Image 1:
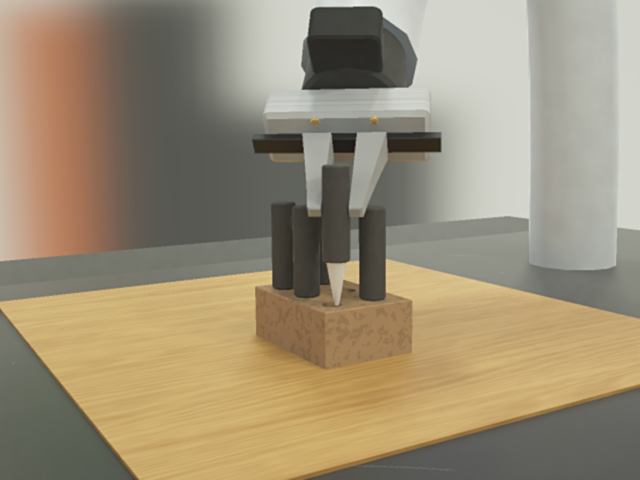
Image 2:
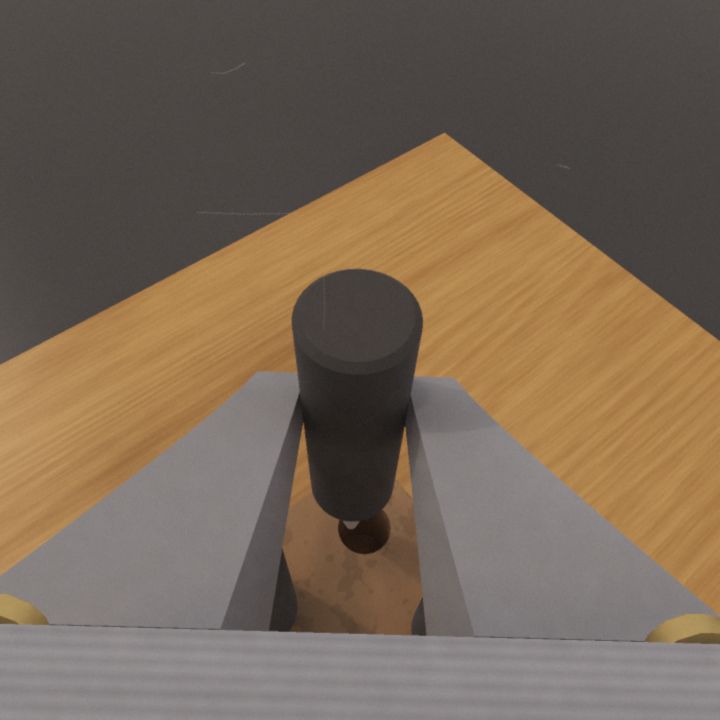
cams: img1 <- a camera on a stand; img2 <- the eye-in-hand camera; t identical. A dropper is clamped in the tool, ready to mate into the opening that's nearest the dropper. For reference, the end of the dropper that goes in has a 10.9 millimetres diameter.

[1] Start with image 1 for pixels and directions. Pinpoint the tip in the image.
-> (336, 304)

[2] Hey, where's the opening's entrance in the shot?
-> (331, 304)

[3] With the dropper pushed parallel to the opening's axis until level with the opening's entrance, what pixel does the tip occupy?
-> (336, 305)

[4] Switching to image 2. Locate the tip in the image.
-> (351, 524)

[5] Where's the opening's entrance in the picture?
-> (364, 527)

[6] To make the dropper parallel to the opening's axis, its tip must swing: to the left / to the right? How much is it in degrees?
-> 0 degrees

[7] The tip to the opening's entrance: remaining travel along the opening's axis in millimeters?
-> 0 mm

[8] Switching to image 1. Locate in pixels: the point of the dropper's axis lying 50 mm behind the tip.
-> (336, 212)

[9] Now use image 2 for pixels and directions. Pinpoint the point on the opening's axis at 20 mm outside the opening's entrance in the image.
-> (367, 494)

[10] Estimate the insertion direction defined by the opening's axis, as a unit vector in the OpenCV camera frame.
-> [-0.02, 0.54, 0.84]

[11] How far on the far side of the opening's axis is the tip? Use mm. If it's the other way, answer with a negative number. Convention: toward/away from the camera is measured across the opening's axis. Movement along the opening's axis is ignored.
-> 1

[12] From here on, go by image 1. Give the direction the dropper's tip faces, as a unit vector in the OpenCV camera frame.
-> [0.01, 0.99, 0.13]

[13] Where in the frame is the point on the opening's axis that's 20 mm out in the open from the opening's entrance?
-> (331, 268)

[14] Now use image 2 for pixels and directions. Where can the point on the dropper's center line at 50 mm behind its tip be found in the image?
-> (354, 417)

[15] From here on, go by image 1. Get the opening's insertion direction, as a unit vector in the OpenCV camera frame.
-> [0.01, 0.99, 0.13]

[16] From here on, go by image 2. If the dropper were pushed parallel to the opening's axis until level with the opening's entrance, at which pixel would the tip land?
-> (351, 524)
